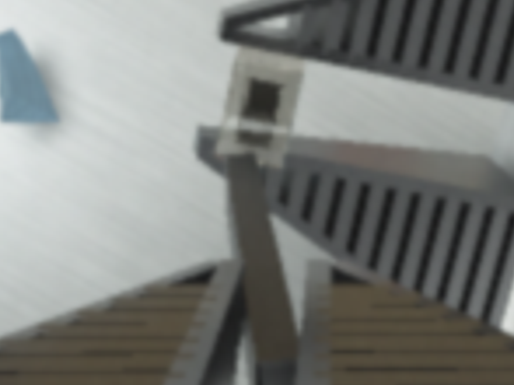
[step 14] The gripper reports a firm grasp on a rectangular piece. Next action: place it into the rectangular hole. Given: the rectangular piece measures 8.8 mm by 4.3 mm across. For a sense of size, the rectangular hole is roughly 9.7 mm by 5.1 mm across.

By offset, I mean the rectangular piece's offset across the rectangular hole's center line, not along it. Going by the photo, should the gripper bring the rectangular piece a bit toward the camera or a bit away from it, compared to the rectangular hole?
A bit toward the camera, 9.6 mm.
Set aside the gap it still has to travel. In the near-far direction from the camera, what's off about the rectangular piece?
It's too far from the camera.
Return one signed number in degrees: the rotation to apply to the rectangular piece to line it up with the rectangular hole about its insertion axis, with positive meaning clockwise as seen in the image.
12.4
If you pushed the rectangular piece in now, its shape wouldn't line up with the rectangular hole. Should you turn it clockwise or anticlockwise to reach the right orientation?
Turn it clockwise.
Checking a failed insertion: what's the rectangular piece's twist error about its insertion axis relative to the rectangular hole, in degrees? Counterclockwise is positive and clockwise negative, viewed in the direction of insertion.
12.4°
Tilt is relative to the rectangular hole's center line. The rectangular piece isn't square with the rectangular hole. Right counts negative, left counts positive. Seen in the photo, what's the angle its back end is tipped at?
-8.2°
